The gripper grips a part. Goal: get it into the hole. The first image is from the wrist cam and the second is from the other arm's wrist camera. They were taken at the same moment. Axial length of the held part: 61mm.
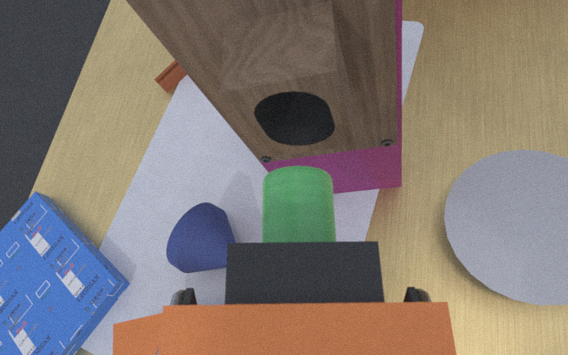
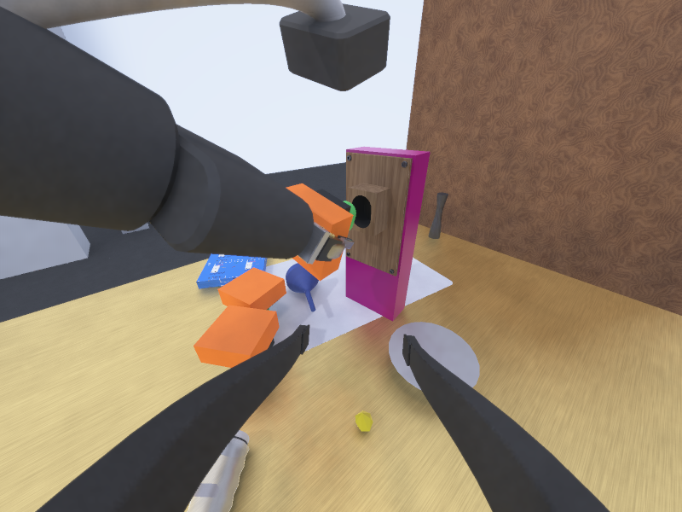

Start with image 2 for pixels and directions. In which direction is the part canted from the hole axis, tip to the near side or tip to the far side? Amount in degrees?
0°

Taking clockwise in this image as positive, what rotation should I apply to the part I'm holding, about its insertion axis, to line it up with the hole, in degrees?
-16°

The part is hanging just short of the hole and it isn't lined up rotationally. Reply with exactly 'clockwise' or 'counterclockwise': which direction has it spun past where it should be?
clockwise

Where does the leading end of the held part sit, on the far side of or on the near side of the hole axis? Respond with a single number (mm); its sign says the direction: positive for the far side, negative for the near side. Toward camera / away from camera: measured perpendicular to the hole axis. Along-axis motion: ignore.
-2.1

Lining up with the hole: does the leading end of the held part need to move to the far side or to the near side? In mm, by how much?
Far side, 2.1 mm

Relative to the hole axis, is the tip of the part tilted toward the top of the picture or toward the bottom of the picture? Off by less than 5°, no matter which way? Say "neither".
neither

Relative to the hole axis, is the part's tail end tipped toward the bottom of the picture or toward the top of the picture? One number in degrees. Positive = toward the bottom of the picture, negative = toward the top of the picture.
0
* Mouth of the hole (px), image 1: (296, 122)
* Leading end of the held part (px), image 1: (296, 185)
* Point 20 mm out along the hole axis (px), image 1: (297, 175)
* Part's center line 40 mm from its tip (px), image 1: (300, 323)
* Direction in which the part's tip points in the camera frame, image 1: [-0.01, -0.92, 0.39]
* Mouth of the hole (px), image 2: (361, 212)
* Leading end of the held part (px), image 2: (346, 215)
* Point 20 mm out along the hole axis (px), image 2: (349, 217)
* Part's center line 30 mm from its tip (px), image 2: (326, 225)
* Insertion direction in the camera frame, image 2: [0.64, -0.39, 0.66]
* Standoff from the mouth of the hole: 25.0 mm
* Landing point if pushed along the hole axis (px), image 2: (361, 209)
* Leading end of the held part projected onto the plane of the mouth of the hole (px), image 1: (294, 116)
